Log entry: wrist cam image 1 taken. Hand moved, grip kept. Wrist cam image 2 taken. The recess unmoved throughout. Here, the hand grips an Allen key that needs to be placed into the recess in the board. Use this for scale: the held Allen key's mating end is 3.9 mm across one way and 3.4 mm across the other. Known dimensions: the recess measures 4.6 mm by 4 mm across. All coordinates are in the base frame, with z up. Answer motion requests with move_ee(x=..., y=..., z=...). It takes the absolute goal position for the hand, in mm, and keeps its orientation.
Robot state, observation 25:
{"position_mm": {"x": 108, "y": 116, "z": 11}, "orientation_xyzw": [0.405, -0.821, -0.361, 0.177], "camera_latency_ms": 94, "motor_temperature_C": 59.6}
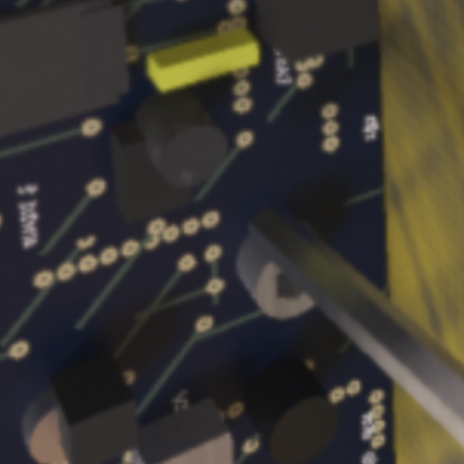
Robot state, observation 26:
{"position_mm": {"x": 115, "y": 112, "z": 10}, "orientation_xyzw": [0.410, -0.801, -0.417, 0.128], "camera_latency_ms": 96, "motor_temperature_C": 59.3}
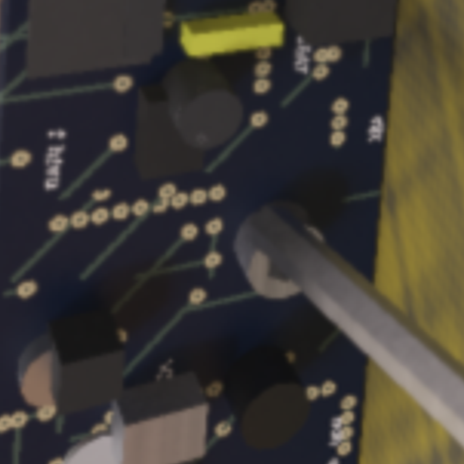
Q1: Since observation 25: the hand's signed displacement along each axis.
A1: {"x": 7, "y": -4, "z": -1}

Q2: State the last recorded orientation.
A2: [0.410, -0.801, -0.417, 0.128]
